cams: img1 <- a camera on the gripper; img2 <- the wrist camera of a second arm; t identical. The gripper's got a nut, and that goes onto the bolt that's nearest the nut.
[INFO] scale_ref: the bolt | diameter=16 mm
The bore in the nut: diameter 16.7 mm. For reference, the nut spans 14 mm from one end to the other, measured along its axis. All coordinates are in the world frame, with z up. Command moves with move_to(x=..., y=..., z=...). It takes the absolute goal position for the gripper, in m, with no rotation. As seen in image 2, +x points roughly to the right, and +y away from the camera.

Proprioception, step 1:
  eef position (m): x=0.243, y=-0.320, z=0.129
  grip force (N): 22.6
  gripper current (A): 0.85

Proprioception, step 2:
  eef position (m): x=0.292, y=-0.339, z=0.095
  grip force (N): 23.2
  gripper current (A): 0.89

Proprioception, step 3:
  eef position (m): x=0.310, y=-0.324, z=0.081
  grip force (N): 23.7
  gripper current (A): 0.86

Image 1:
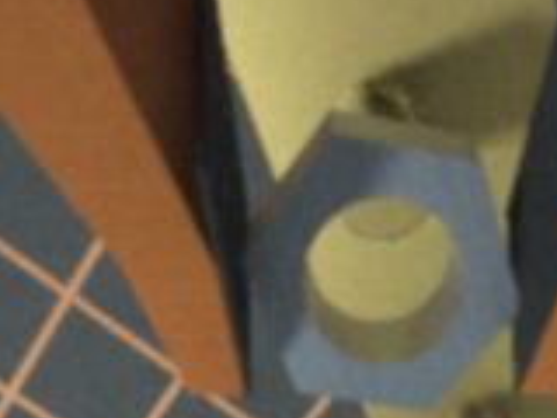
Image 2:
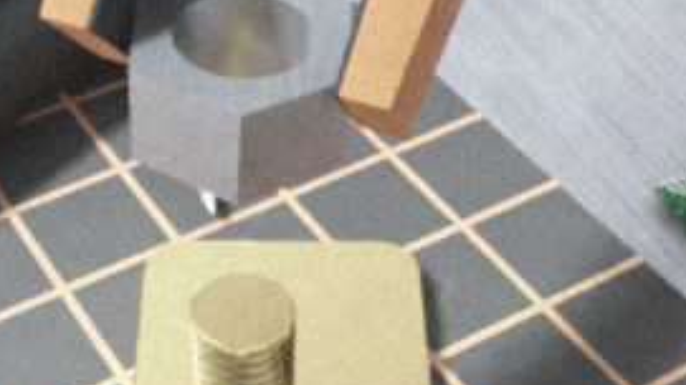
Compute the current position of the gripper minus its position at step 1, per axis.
x=0.067, y=-0.004, z=-0.048
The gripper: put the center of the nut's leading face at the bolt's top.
move_to(x=0.310, y=-0.325, z=0.048)
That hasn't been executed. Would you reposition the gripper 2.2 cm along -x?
move_to(x=0.288, y=-0.324, z=0.081)
